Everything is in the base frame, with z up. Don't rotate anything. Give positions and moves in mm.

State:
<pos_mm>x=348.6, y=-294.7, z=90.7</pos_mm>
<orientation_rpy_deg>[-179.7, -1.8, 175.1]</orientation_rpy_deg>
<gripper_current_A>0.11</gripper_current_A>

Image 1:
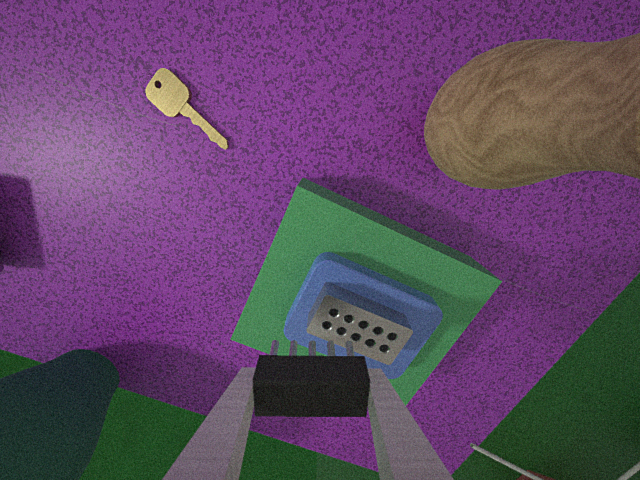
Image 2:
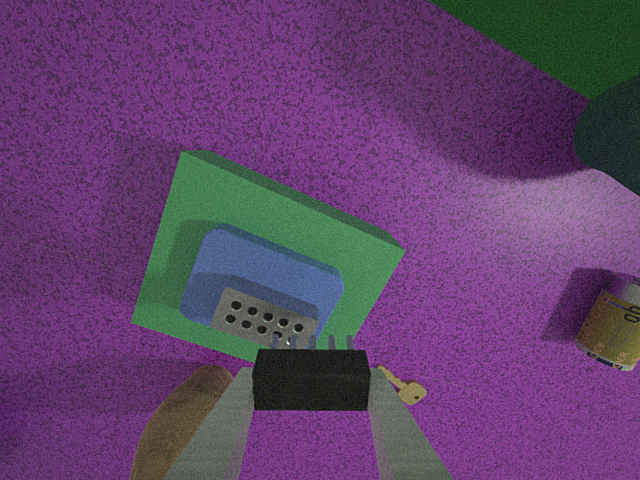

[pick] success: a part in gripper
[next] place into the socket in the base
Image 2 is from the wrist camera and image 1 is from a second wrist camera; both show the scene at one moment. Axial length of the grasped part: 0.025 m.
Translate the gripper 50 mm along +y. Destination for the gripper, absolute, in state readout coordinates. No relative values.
x=348.6, y=-244.7, z=90.7
